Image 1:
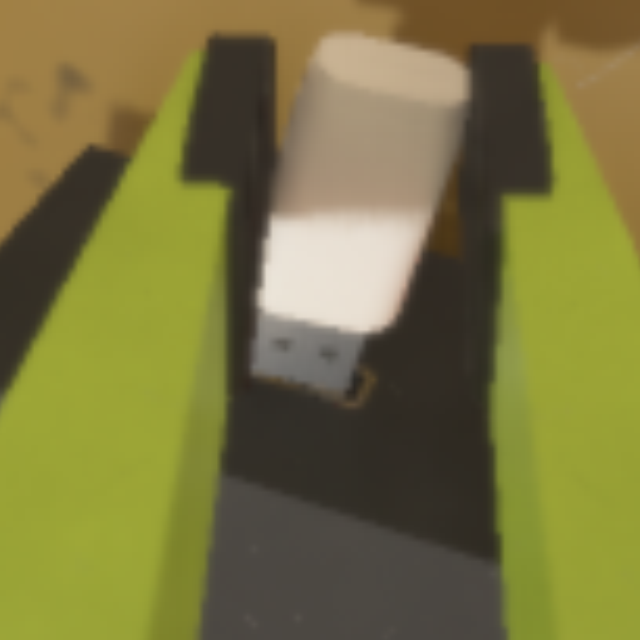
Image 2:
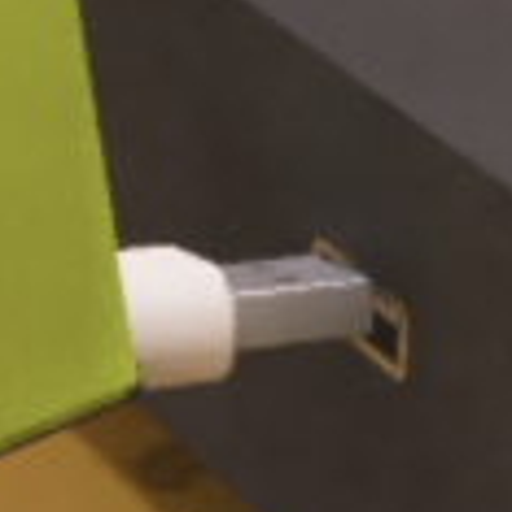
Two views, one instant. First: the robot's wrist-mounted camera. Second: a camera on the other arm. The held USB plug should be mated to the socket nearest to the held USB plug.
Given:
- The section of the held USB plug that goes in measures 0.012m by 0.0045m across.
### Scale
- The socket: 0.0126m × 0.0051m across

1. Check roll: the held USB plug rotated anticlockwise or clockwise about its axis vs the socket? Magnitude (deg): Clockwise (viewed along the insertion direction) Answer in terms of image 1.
17° anticlockwise

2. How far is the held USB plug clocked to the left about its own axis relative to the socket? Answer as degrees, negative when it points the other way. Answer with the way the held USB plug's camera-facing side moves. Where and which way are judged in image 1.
-17

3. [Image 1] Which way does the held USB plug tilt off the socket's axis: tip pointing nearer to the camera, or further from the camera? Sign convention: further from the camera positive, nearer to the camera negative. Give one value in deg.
6

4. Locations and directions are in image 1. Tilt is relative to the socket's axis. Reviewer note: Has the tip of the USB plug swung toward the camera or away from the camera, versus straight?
The tip has swung 6° away from the camera.

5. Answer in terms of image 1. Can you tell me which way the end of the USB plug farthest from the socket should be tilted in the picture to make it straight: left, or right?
Left

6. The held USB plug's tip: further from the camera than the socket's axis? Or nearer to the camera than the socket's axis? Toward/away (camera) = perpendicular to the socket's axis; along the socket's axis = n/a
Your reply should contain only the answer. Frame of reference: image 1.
nearer

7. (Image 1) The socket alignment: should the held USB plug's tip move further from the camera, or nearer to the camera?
further

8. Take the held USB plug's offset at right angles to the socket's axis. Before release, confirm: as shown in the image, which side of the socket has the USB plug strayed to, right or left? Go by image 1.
Left

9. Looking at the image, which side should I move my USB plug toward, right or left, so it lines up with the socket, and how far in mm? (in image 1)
Right, 1.6 mm

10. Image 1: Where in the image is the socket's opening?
(309, 372)

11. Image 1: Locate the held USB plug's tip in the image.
(295, 367)

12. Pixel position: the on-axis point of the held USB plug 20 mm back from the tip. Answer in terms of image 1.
(336, 244)

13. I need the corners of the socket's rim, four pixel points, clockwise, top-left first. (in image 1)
(266, 342), (368, 375), (354, 402), (250, 368)

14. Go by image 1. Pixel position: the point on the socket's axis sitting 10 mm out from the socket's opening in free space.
(319, 305)

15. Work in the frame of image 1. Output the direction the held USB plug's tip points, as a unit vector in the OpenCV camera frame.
[-0.27, 0.79, 0.54]

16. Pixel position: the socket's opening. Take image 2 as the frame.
(358, 308)

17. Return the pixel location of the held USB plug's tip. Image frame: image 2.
(343, 294)

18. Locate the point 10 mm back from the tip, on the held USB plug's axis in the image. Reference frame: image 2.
(224, 308)

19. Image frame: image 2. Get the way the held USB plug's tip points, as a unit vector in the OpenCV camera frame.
[0.89, -0.13, 0.43]

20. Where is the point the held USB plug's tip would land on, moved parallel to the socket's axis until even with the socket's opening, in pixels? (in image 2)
(366, 287)

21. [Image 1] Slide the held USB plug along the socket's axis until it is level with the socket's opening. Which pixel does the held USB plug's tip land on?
(293, 381)

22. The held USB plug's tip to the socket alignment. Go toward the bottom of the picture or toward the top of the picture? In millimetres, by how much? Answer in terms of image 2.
1.4 mm down

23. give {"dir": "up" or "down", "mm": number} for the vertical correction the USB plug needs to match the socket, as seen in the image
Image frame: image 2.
{"dir": "down", "mm": 1.4}
